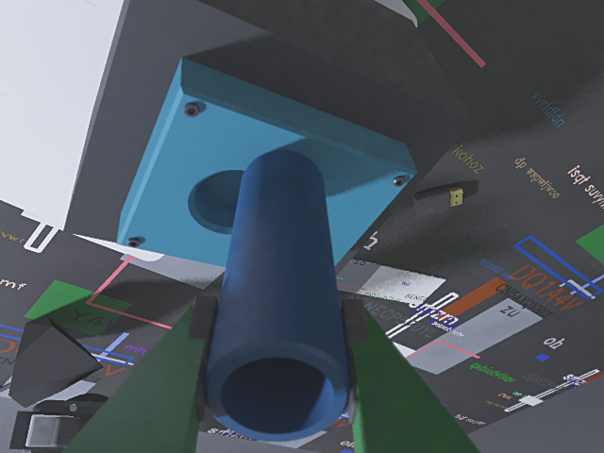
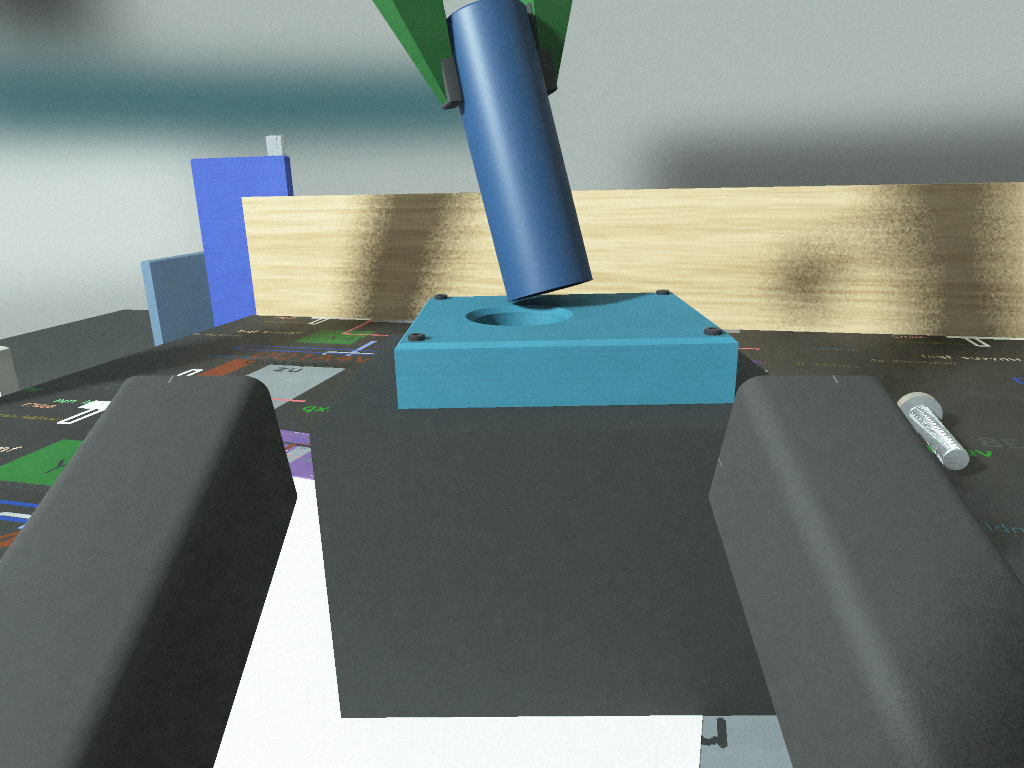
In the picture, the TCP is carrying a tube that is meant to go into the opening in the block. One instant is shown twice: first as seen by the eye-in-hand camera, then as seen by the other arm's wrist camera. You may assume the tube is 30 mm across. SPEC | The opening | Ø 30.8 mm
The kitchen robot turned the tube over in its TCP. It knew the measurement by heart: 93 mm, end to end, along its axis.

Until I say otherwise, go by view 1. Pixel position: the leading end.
(282, 188)

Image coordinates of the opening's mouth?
(234, 204)

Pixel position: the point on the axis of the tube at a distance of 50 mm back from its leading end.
(280, 271)

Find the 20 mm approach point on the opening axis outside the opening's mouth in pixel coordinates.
(237, 244)

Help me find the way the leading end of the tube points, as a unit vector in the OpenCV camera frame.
[-0.02, -0.52, 0.85]

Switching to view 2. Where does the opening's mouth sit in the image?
(519, 314)

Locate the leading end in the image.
(550, 290)

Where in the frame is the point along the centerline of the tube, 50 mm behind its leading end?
(514, 147)

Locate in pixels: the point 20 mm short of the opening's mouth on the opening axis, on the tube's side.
(518, 252)

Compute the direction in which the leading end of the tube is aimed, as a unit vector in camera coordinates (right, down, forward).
[0.25, 0.97, 0.08]

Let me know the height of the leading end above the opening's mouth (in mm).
5 mm

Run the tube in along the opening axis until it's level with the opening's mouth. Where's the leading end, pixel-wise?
(550, 304)

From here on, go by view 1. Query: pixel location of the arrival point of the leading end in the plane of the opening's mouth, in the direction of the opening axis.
(281, 179)

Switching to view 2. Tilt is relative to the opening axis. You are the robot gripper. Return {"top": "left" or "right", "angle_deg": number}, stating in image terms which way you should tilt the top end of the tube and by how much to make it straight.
{"top": "right", "angle_deg": 13.6}

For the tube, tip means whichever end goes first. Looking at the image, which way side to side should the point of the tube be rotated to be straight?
Left

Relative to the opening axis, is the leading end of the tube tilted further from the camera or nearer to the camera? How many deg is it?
nearer, 11.5°

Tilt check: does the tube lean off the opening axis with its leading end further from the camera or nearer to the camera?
nearer

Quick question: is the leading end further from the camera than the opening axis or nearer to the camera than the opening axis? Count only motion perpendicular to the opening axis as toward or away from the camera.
further

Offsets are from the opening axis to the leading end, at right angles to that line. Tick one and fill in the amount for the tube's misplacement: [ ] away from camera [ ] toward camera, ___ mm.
Away from camera, 18 mm

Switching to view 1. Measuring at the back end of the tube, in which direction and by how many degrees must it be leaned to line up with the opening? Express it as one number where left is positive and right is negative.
-5.9°

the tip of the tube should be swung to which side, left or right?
left

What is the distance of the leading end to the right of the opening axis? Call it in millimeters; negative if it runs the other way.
18

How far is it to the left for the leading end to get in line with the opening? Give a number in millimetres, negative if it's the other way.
18
